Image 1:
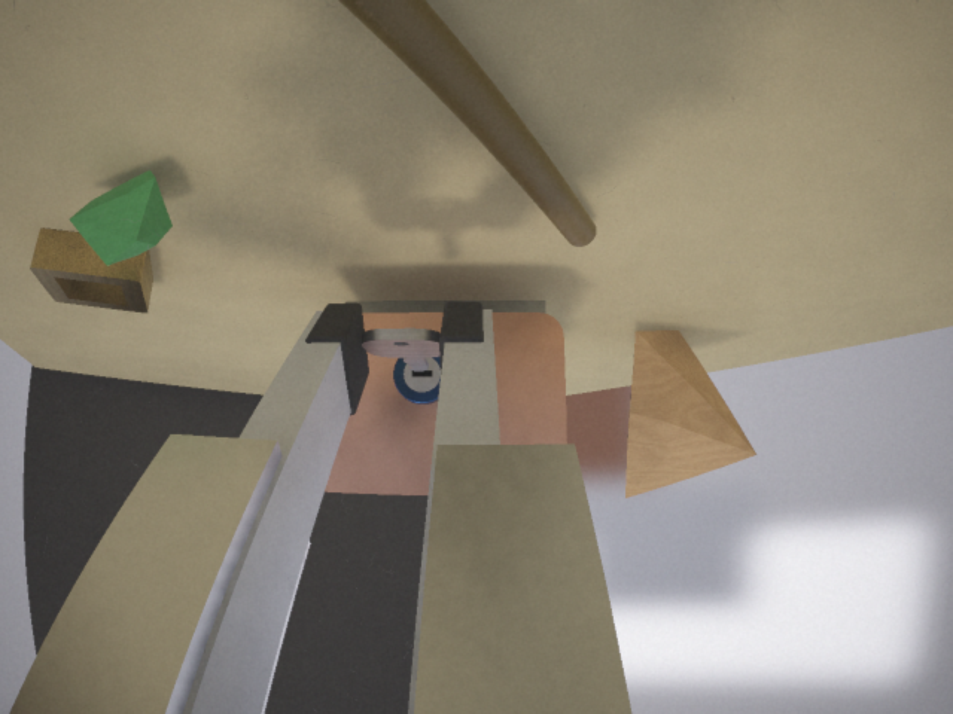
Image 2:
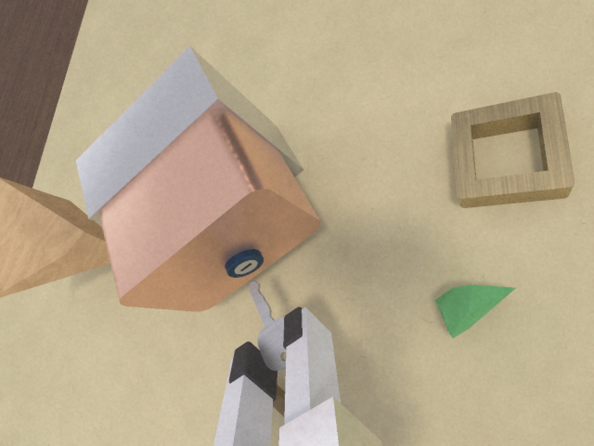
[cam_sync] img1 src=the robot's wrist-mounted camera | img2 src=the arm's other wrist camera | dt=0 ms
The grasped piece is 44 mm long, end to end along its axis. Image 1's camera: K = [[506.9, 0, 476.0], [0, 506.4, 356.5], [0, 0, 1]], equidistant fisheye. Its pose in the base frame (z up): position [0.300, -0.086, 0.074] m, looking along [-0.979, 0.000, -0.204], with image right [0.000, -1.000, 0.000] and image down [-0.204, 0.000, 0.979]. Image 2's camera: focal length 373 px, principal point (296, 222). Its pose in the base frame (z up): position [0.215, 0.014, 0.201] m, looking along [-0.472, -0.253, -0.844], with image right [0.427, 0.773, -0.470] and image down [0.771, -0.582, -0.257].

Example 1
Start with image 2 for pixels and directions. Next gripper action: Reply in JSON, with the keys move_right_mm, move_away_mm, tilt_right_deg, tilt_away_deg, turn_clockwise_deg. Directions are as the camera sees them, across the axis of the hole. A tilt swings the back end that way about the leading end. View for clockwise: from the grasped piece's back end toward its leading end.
{"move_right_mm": -0.1, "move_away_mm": -0.1, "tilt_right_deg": 0, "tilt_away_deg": 0, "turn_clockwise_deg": 0}
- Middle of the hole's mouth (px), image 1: (422, 373)
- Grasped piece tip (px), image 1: (419, 368)
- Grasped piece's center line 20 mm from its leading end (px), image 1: (411, 355)
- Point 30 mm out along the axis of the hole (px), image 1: (411, 355)
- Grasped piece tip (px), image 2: (253, 282)
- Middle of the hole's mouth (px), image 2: (246, 267)
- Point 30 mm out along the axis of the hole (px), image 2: (268, 319)
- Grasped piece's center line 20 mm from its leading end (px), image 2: (268, 317)
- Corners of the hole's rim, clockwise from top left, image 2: (239, 270), (250, 262), (252, 263), (242, 271)
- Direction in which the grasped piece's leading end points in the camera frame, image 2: [-0.43, -0.77, 0.47]
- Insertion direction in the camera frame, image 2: [-0.43, -0.77, 0.47]
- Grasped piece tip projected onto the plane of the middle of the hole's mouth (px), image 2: (246, 267)
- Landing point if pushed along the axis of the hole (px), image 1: (422, 373)
